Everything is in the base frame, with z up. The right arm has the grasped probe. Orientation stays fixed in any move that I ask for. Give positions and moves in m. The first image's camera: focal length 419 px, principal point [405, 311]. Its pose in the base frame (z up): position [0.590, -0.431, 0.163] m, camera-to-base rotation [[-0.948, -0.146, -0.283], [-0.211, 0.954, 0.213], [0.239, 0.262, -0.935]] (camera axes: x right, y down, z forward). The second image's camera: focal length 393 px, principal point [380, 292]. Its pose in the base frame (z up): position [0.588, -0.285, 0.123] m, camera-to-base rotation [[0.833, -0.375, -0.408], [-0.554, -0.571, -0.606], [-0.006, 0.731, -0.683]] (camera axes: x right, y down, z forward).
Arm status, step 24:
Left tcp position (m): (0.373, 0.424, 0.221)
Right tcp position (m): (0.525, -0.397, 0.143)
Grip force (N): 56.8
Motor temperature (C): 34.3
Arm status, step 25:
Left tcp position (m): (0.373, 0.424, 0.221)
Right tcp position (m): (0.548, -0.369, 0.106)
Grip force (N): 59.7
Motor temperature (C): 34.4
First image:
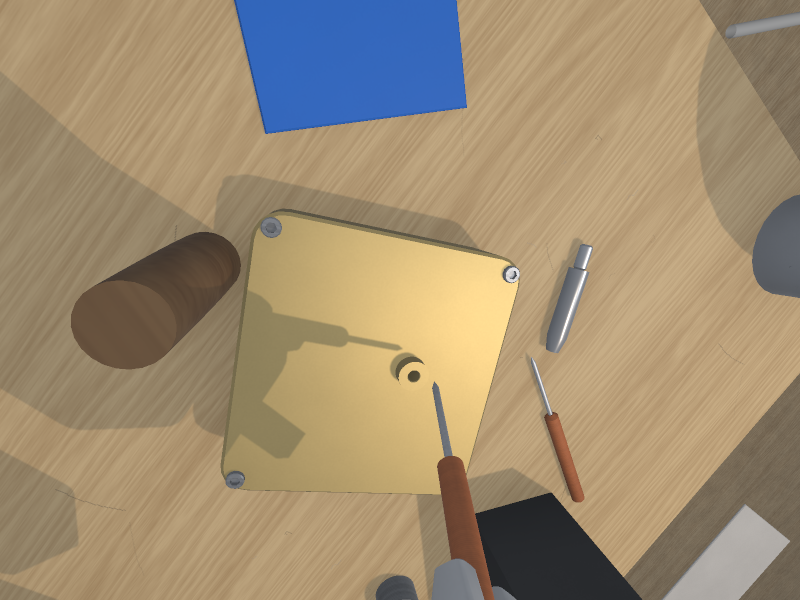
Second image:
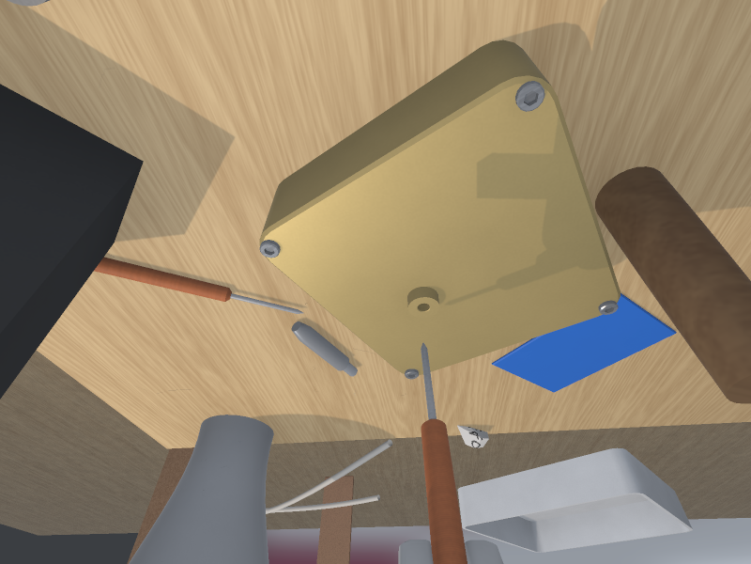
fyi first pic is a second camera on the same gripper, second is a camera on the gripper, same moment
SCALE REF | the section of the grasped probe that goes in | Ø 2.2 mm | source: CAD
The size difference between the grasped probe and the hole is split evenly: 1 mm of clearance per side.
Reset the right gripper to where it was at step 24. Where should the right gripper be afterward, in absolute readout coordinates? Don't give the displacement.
(0.525, -0.397, 0.143)
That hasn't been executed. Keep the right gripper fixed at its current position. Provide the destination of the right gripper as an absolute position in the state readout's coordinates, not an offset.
(0.548, -0.369, 0.106)
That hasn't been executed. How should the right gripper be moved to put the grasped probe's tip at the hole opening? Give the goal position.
(0.551, -0.365, 0.094)
